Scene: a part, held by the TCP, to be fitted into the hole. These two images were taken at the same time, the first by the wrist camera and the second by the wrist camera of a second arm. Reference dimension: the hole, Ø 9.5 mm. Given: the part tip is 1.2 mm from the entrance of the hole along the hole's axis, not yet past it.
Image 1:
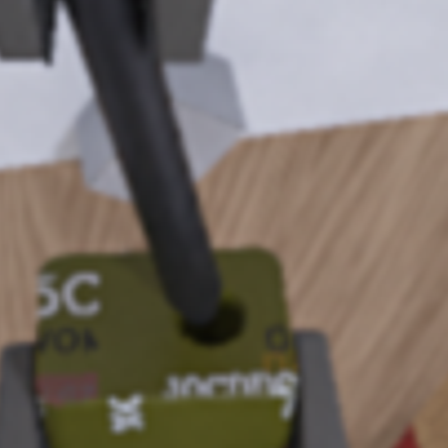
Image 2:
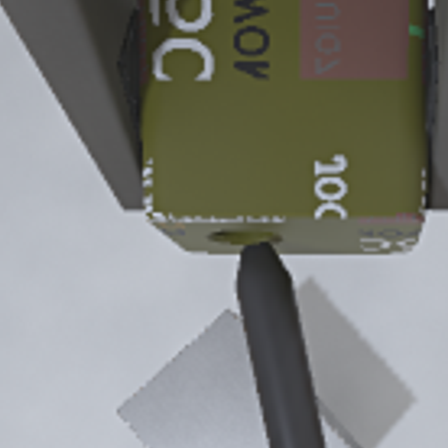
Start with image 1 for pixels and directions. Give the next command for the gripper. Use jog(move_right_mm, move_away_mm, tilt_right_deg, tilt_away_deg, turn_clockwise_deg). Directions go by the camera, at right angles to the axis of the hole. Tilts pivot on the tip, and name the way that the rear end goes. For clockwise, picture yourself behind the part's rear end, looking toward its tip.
jog(1.5, 0.1, 11, 1, 0)

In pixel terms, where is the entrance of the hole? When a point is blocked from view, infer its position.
[210, 316]

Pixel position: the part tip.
[200, 312]

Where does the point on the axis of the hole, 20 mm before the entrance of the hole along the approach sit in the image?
[211, 217]

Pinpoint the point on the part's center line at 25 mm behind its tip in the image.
[161, 187]

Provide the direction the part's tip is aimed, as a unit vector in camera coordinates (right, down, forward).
[0.16, 0.50, 0.85]

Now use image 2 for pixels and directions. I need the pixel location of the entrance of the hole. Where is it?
[245, 238]

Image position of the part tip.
[256, 246]

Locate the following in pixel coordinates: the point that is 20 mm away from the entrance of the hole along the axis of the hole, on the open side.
[248, 378]

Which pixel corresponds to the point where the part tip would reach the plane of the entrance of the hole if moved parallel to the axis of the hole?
[256, 237]

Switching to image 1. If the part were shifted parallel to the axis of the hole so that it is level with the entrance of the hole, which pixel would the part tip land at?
[200, 317]
